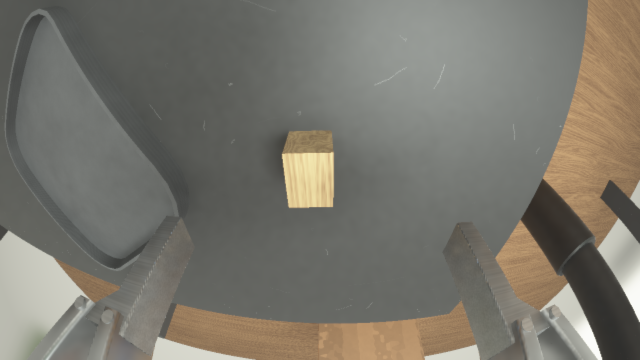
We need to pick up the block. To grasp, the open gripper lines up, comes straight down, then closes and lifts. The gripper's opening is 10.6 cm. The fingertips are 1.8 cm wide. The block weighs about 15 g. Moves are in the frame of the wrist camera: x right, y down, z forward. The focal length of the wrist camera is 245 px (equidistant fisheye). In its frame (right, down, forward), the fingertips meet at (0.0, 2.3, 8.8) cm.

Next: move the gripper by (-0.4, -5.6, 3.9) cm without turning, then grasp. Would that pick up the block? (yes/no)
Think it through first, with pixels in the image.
Open fingertips: (217, 118) and (407, 121)
Their height above the table: 1.1 cm
Way in: clear.
Between the pads: nothing. They close 0.3 cm to the side of it.
Answer: no
